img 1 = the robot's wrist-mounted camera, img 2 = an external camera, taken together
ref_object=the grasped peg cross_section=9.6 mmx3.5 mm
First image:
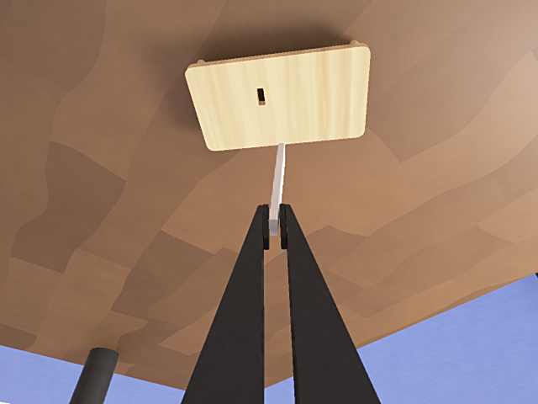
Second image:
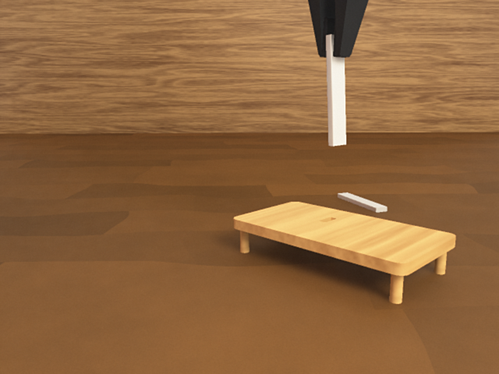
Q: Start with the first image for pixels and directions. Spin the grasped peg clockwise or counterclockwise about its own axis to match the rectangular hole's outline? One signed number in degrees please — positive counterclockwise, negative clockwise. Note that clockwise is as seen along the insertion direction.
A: 6

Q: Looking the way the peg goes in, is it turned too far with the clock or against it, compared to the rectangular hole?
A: With it
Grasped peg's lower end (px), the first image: [281, 151]
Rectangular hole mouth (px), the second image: [327, 219]
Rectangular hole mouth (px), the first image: [260, 97]
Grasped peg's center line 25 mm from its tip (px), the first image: [278, 184]
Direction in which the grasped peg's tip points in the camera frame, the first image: [0.09, -0.70, 0.71]
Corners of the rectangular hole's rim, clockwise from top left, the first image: [255, 88], [263, 87], [265, 104], [258, 105]
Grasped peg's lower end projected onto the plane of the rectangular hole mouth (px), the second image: [334, 227]
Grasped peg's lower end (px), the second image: [337, 145]
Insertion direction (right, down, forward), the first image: [0.02, -0.69, 0.72]
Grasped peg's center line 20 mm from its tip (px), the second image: [336, 102]

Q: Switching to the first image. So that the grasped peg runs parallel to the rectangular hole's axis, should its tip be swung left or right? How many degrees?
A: 4 degrees left
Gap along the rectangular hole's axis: 41.3 mm
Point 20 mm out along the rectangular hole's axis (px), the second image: [329, 182]
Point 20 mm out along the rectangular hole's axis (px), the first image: [259, 114]

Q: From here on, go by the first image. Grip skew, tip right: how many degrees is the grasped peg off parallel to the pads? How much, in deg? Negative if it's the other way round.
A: 6

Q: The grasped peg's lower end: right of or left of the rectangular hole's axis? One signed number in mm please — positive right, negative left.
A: 12.2
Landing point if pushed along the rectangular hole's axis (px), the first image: [281, 110]

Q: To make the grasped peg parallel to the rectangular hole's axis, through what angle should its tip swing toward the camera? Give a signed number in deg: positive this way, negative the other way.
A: -1

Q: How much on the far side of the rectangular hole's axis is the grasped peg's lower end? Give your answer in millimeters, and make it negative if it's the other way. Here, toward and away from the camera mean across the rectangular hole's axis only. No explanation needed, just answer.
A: 7.9

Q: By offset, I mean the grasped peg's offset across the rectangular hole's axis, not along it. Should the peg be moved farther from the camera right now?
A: No

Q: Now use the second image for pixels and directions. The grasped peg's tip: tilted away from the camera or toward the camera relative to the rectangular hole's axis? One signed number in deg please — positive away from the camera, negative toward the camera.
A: -2
